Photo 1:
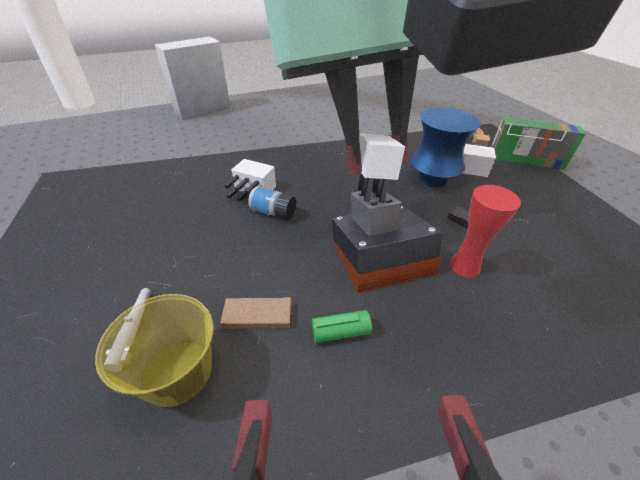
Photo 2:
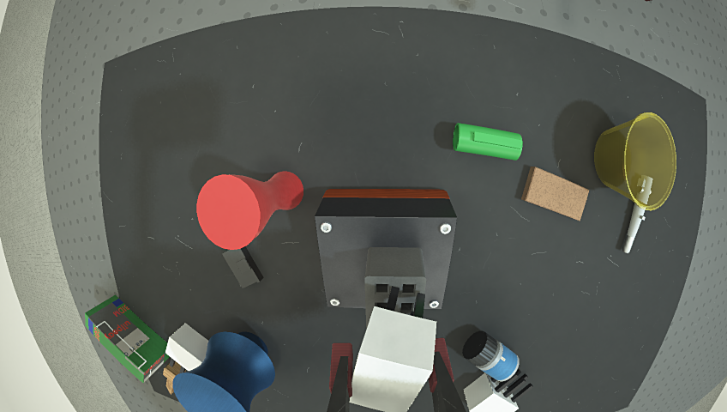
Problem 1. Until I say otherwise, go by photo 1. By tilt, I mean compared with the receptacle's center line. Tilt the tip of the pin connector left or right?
Right

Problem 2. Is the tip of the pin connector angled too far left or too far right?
Too far left

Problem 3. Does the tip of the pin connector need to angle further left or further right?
Further right

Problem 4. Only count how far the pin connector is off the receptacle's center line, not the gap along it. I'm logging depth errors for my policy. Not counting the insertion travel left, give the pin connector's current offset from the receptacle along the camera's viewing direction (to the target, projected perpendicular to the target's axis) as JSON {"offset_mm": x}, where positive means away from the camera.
{"offset_mm": -1.0}

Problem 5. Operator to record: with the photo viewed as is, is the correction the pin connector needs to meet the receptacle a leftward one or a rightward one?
Rightward

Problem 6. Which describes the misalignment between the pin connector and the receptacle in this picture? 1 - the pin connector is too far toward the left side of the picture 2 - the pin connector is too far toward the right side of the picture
1

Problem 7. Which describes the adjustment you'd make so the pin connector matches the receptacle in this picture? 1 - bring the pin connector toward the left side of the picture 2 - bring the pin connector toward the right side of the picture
2

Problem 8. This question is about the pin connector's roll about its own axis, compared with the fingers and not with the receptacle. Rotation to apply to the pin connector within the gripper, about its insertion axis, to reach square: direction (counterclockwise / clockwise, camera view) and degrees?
counterclockwise, 11°

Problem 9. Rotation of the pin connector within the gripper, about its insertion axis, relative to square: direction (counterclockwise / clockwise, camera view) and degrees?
clockwise, 11°

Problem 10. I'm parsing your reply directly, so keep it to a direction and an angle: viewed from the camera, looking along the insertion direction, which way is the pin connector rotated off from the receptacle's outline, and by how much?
clockwise 10°

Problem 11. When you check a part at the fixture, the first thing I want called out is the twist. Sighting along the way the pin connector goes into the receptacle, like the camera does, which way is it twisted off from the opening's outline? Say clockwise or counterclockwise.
clockwise
